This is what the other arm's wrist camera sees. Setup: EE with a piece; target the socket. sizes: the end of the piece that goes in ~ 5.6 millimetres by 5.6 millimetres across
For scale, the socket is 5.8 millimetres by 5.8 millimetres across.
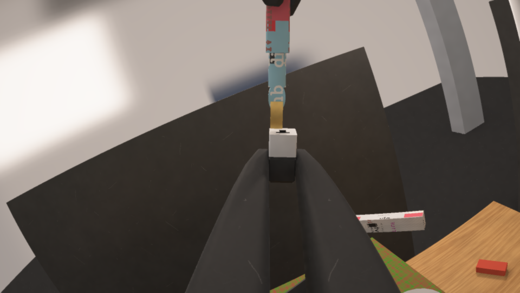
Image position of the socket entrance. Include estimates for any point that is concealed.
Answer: x=282, y=131

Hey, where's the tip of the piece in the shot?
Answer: x=276, y=127

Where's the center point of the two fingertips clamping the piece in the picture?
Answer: x=277, y=10

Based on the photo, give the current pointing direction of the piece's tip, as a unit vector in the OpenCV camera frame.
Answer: [-0.01, 0.96, 0.29]

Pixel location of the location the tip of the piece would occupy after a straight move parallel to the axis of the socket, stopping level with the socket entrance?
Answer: x=276, y=131

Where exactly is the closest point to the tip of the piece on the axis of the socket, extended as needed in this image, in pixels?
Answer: x=282, y=127
